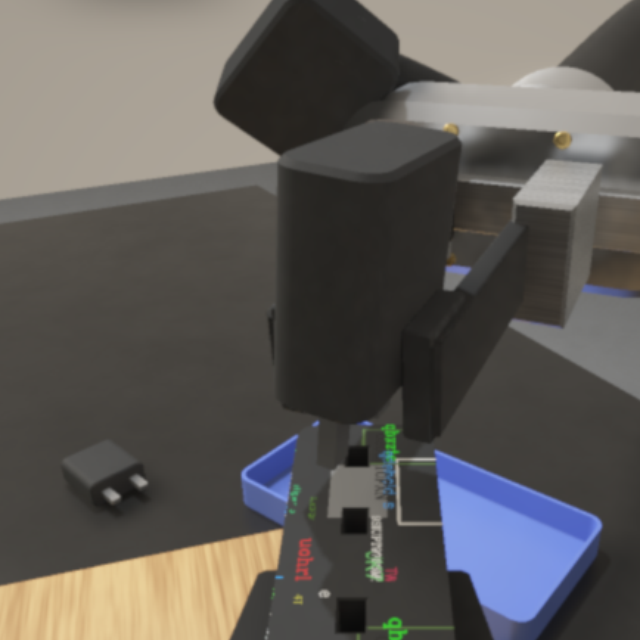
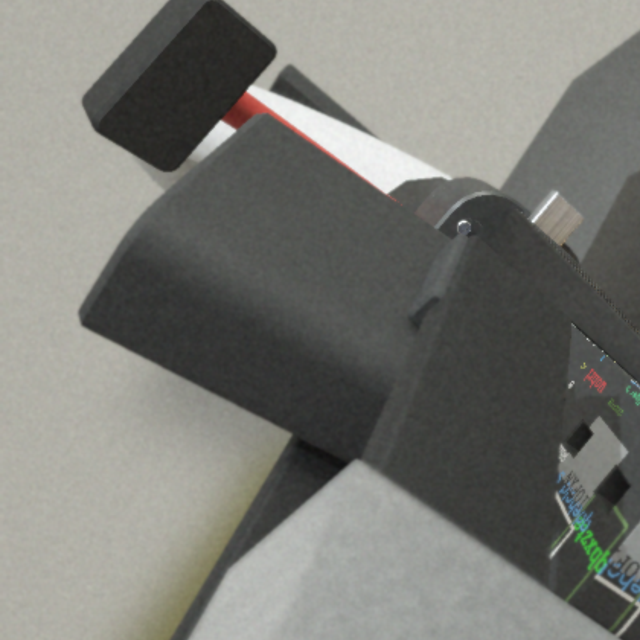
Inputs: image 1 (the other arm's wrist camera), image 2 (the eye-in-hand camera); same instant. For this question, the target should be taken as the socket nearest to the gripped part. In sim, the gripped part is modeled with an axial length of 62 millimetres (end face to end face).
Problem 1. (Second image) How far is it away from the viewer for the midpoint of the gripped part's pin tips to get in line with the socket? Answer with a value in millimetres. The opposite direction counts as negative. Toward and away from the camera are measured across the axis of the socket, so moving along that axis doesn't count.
0.1

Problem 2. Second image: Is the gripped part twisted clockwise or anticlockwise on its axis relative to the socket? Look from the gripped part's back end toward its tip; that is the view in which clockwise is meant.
clockwise

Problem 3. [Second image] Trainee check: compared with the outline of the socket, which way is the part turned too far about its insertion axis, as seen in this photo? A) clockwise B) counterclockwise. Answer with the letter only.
A

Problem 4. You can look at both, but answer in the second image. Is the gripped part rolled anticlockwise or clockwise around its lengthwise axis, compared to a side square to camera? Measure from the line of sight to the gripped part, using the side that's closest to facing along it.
clockwise

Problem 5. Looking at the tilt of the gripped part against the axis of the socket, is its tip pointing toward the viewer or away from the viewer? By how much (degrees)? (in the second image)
away, 2°

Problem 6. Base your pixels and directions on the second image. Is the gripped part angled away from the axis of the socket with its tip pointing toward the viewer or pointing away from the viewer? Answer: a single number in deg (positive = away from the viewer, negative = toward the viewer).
2

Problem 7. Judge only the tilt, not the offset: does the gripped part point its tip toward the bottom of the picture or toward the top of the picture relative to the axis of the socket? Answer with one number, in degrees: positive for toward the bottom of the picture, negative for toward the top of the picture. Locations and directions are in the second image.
-5

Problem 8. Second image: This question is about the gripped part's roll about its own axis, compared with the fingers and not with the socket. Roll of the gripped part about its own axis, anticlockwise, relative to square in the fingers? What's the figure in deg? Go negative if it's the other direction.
0

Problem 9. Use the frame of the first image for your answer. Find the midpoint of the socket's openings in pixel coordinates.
(356, 486)

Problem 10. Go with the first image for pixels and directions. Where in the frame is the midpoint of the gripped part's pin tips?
(355, 435)

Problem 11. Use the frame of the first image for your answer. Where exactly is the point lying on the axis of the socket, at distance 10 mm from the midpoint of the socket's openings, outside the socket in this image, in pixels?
(355, 451)

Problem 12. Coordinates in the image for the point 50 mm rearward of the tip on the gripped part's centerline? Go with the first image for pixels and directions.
(373, 210)

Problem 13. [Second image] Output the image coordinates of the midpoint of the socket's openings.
(593, 461)

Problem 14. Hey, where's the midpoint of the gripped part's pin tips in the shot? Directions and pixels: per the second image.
(534, 417)

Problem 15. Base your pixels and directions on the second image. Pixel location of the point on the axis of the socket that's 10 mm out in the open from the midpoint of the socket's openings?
(552, 430)

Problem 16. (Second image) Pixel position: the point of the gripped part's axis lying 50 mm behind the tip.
(262, 252)

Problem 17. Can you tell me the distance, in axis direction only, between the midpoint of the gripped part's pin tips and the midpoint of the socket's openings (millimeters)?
14.2 mm

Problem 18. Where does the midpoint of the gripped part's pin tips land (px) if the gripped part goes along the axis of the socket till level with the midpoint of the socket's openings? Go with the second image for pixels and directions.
(594, 461)

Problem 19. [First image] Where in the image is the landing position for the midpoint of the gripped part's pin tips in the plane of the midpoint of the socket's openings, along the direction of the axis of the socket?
(356, 485)
